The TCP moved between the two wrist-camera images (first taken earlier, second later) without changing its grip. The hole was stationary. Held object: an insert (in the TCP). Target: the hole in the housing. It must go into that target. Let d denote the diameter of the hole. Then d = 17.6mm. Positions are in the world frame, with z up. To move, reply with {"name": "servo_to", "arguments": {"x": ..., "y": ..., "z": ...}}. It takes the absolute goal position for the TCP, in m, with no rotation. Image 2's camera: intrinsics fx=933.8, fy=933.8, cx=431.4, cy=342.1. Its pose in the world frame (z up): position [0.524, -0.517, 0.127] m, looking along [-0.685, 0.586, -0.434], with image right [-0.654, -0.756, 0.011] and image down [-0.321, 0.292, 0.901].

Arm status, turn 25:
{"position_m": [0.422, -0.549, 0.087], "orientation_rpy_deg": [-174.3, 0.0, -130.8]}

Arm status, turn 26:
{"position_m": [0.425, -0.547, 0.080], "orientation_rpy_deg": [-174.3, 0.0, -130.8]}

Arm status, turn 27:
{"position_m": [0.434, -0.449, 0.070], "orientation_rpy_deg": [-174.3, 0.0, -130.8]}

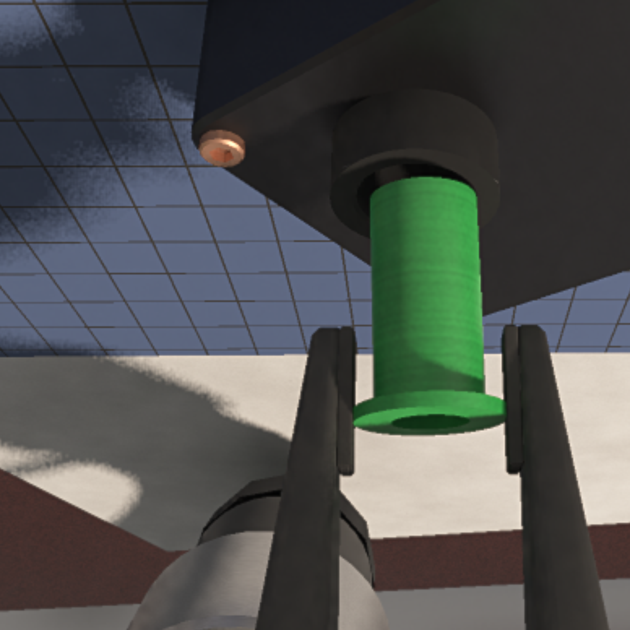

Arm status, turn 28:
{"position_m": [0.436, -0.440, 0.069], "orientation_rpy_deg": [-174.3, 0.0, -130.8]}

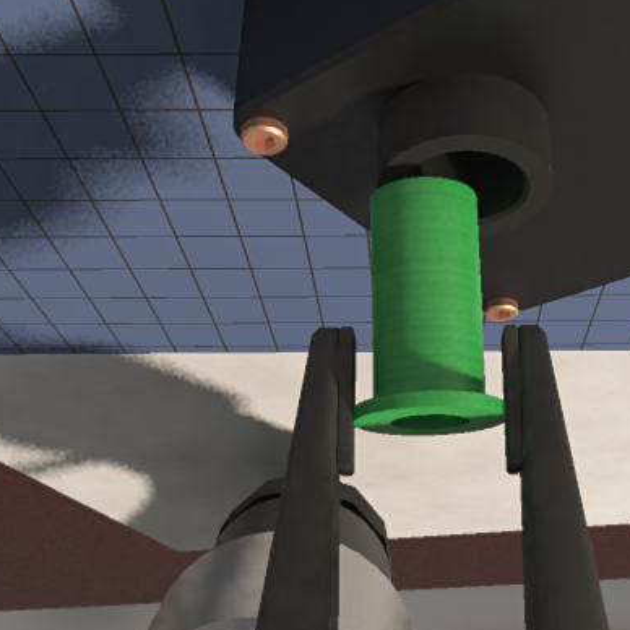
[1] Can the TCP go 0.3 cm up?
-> {"name": "servo_to", "arguments": {"x": 0.436, "y": -0.440, "z": 0.072}}
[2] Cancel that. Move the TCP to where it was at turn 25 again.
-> {"name": "servo_to", "arguments": {"x": 0.422, "y": -0.549, "z": 0.087}}
